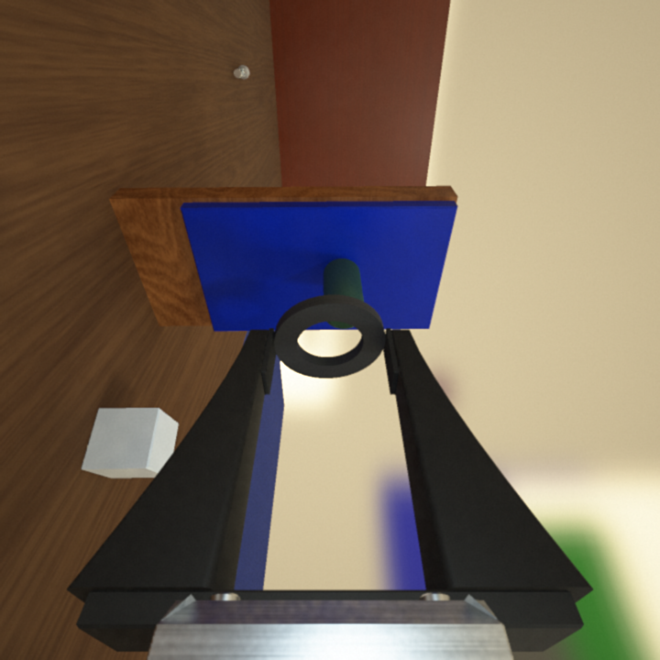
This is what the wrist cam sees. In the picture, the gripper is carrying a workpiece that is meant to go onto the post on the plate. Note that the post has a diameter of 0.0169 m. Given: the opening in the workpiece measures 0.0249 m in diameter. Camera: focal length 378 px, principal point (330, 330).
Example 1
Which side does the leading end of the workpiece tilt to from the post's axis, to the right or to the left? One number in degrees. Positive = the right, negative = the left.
-3

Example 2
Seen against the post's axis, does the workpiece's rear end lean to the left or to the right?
right

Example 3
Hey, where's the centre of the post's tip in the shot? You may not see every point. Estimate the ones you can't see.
(344, 316)

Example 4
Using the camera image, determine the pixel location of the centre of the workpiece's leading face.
(329, 335)

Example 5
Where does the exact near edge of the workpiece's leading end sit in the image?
(326, 294)

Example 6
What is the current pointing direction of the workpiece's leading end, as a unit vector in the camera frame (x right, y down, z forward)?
[-0.07, -0.71, 0.70]

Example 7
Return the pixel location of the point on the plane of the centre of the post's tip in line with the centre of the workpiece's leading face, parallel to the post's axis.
(329, 319)
